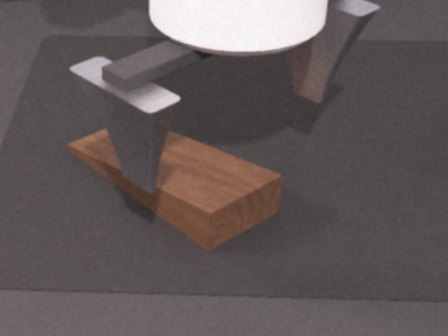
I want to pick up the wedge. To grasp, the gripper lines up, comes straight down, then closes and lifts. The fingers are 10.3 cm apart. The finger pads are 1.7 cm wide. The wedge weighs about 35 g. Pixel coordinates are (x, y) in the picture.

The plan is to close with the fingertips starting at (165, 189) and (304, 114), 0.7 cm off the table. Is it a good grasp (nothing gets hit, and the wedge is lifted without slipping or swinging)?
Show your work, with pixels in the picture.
Way in: a finger hits the wedge at (171, 182).
Answer: No
